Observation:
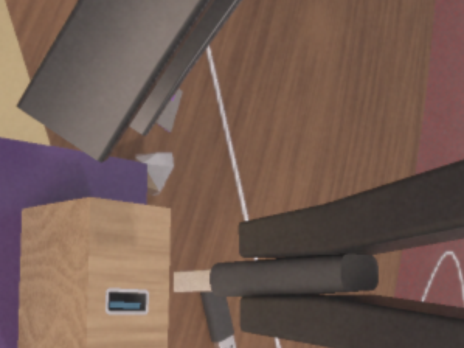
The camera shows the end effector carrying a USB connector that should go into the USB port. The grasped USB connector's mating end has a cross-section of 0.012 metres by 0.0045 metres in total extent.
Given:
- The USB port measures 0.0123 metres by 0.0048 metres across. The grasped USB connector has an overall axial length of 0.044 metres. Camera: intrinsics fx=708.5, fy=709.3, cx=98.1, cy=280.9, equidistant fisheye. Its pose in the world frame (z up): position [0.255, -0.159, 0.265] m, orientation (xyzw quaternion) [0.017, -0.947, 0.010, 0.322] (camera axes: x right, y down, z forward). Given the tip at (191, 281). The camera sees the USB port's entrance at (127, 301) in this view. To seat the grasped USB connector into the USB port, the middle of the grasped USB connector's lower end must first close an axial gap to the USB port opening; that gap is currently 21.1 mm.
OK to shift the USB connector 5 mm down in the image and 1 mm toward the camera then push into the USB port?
No. Roll the USB connector 3.2° clockwise, as seen from its rear end. Then make that move, and guide it straight in.
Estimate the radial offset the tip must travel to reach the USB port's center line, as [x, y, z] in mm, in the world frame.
[1.2, 4.8, 0.0]
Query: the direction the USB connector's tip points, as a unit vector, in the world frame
[0.02, 0.03, -1.00]
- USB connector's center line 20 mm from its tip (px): (260, 278)
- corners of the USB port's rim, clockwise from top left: (108, 291), (146, 292), (145, 311), (107, 311)
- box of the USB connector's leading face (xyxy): [172, 271, 209, 292]
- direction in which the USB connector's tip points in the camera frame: [-0.62, 0.04, 0.78]
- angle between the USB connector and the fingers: 2.0°
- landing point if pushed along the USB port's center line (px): (131, 282)
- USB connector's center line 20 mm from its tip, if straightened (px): (259, 280)
